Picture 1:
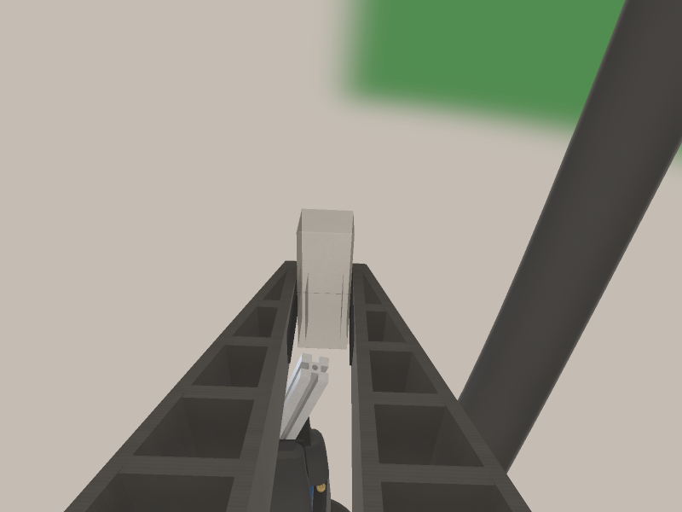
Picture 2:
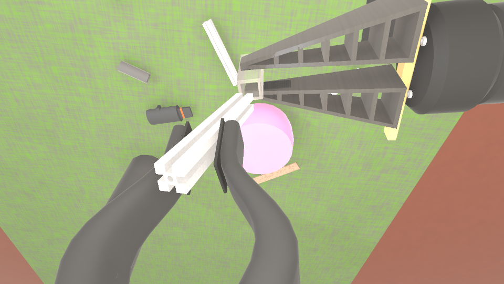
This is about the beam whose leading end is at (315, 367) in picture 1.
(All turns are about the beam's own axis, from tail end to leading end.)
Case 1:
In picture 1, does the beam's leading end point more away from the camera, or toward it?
toward

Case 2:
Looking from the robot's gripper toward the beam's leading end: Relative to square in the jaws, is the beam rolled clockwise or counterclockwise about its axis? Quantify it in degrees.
clockwise, 4 degrees
